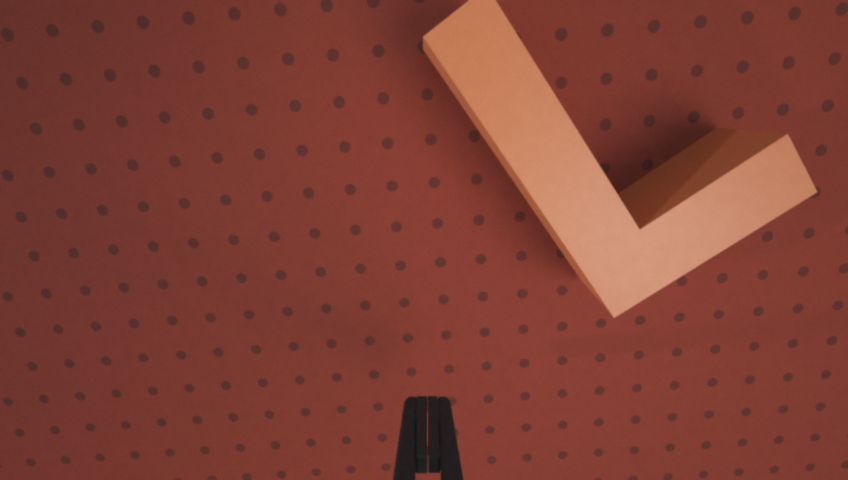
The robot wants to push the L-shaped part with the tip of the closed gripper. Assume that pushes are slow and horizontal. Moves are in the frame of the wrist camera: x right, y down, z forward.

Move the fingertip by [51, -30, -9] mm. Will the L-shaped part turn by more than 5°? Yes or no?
Yes
